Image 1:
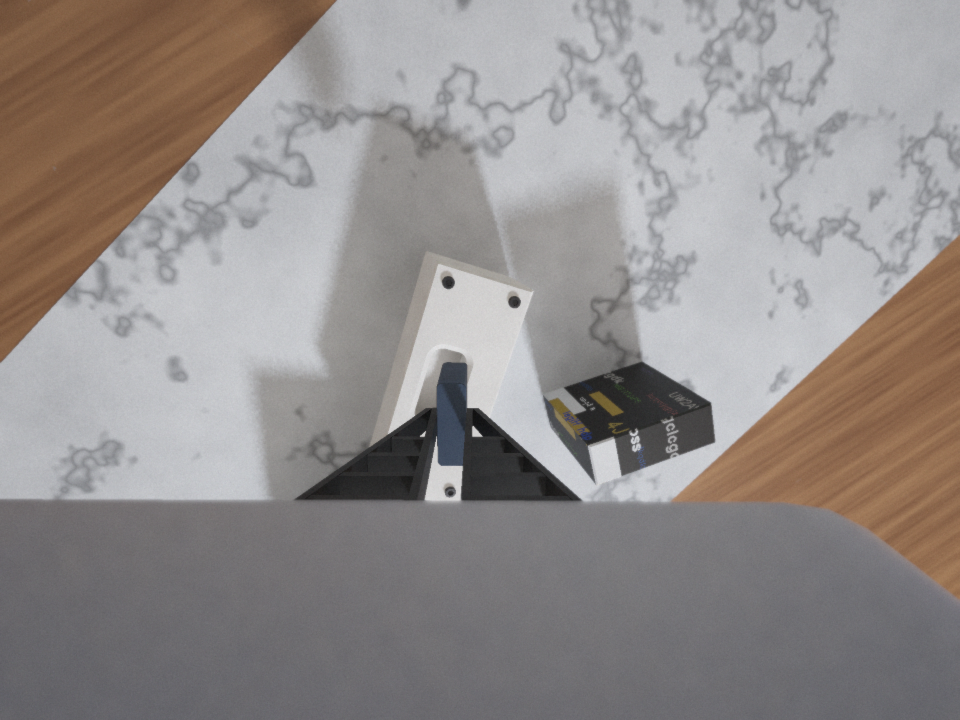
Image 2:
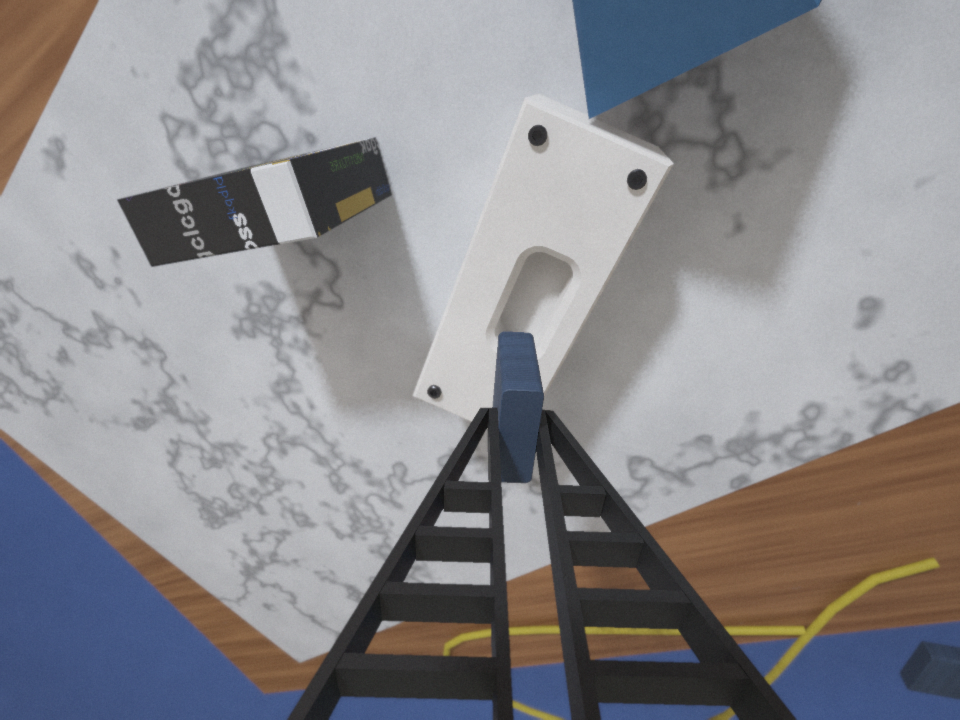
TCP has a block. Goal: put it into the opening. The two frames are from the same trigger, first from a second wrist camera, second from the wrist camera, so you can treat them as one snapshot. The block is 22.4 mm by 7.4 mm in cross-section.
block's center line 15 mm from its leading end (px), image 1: (452, 417)
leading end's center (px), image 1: (455, 399)
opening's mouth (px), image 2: (531, 308)
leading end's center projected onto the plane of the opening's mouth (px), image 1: (443, 372)
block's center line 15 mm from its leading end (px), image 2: (515, 421)
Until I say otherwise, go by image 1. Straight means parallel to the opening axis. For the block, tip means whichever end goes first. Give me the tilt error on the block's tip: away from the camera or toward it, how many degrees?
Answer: Away from the camera, 7°
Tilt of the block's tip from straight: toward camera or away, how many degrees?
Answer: Away, 7°
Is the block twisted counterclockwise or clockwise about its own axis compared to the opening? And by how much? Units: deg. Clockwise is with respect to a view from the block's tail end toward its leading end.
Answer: 17° counterclockwise
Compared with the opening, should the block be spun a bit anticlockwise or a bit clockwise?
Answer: clockwise
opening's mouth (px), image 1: (441, 389)
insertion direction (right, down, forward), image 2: [0.20, -0.48, 0.86]
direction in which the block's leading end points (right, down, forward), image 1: [0.00, -0.25, 0.97]
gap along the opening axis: 24 mm
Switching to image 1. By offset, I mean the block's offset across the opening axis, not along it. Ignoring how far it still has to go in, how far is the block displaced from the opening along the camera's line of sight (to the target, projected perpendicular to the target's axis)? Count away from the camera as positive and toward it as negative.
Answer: -5 mm
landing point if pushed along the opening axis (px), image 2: (525, 329)
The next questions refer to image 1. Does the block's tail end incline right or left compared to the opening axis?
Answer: left
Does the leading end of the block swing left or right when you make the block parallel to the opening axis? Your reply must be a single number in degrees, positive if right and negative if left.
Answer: -10
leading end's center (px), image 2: (511, 376)
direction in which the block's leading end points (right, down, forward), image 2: [0.00, -0.54, 0.84]
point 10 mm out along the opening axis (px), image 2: (526, 324)
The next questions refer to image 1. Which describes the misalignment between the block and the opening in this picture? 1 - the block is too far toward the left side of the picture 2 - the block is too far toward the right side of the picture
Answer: 2
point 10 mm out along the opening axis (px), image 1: (445, 400)
